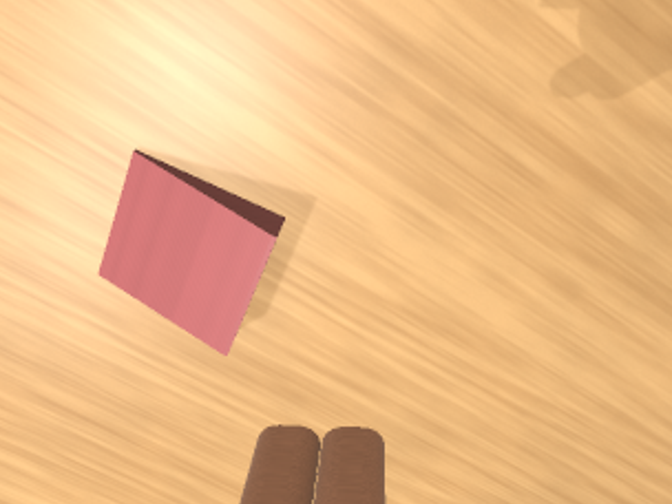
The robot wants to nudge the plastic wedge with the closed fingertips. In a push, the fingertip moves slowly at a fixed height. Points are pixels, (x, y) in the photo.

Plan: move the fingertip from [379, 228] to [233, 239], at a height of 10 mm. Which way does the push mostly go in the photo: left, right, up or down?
left

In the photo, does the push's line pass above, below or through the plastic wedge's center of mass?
Above it

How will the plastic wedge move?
It slides, and turns counterclockwise by about 30° (seen from above).
